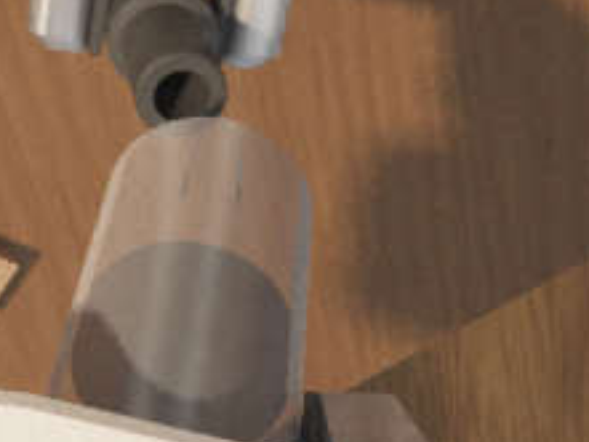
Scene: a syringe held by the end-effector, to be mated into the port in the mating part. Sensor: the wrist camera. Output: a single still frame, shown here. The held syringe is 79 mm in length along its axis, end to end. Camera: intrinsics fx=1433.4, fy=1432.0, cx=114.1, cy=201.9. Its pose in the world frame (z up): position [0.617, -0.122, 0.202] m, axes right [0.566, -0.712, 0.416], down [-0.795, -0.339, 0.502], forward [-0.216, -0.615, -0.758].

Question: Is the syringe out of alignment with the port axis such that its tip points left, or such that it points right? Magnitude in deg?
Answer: 13 degrees right
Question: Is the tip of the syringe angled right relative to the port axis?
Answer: Yes
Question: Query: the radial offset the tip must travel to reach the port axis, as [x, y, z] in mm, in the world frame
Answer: [0.2, 4.7, -1.4]
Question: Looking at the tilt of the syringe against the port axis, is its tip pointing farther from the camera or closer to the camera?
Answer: Farther
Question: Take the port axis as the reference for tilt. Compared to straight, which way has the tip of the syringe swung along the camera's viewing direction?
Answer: Away from the camera
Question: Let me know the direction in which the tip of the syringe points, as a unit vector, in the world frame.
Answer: [0.29, -0.46, -0.84]
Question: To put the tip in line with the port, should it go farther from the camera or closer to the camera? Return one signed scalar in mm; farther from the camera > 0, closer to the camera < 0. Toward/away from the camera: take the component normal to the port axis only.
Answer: -4.1
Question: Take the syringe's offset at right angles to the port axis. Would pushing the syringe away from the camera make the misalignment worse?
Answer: Yes
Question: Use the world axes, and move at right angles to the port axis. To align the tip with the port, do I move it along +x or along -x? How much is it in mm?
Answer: 0.2 mm +x
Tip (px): [221, 136]
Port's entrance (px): [181, 96]
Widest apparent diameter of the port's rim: 58 px
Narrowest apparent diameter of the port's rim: 51 px
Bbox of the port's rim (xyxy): [152, 70, 210, 122]
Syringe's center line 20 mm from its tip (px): [204, 232]
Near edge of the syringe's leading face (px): [215, 116]
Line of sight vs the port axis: 28 degrees
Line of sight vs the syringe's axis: 27 degrees
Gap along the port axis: 3.5 mm
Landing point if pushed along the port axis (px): [215, 120]
